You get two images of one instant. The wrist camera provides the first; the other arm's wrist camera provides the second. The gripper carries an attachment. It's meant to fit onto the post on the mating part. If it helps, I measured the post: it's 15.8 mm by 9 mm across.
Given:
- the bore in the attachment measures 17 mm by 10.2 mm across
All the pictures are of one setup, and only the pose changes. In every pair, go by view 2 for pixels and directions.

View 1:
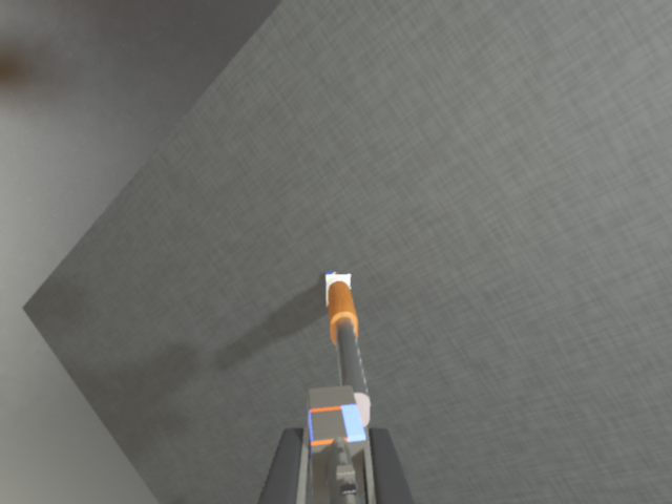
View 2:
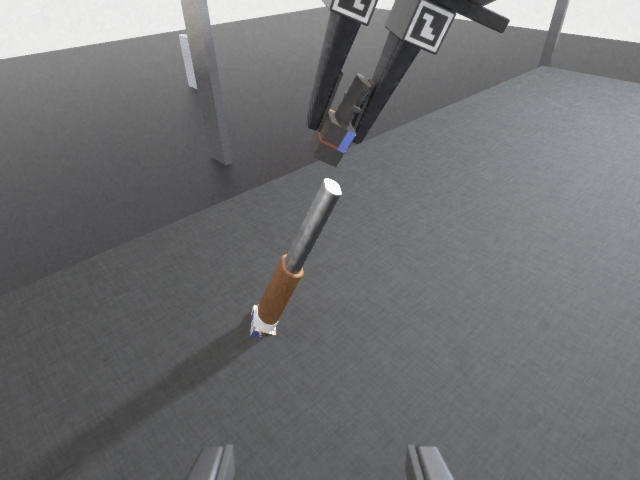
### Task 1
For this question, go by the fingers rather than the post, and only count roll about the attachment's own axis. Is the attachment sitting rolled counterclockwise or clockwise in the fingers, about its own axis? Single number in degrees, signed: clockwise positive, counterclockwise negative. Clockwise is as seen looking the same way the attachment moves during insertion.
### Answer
0
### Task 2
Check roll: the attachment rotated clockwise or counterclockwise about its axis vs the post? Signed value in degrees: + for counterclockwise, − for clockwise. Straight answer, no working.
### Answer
0
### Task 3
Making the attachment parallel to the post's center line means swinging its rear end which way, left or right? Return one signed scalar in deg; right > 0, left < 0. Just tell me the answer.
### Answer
-4
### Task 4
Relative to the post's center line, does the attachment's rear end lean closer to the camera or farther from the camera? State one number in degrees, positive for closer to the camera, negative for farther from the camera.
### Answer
-1
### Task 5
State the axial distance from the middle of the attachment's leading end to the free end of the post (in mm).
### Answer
11.0

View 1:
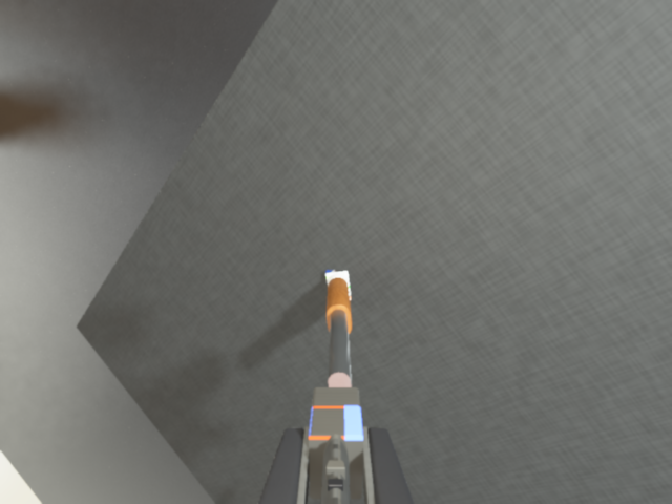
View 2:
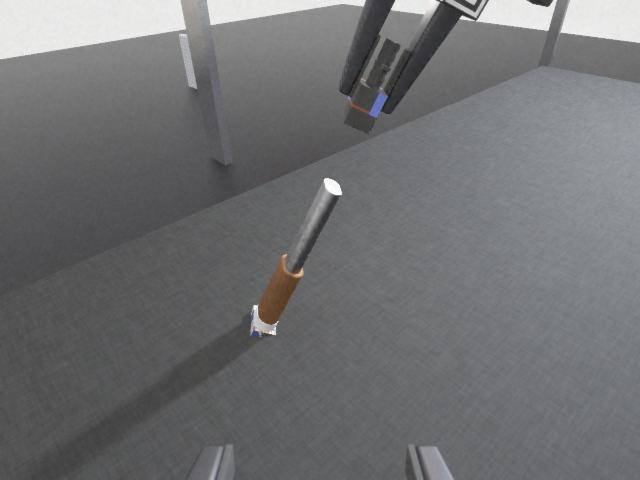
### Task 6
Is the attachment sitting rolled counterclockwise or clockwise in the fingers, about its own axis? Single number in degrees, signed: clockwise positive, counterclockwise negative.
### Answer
0
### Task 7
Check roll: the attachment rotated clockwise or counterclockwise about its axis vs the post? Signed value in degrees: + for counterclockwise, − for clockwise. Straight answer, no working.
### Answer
-7
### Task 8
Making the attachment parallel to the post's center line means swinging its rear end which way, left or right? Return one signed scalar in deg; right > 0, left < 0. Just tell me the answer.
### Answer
1
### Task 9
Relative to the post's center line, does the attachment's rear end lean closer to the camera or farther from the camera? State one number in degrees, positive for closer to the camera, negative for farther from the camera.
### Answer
-3
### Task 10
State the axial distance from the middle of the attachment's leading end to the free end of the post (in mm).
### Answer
30.2

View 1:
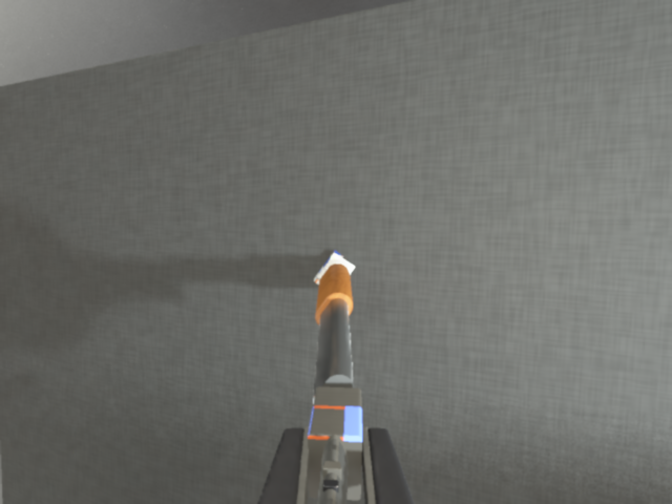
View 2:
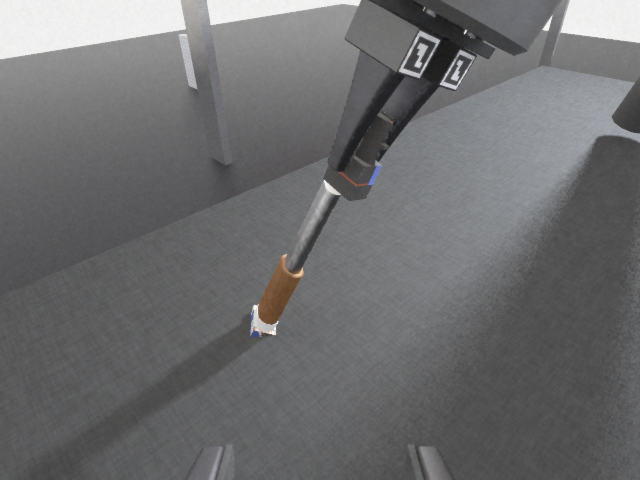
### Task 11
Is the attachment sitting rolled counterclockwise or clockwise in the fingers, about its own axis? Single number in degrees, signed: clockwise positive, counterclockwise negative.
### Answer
0
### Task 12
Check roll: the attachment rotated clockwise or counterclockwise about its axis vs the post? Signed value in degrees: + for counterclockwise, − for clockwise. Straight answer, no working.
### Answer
35
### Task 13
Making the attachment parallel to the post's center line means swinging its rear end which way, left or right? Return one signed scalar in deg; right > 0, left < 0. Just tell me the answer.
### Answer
4
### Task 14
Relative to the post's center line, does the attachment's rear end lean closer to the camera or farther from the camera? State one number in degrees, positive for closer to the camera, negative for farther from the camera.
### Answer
1
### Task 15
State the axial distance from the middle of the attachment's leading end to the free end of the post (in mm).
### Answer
2.6
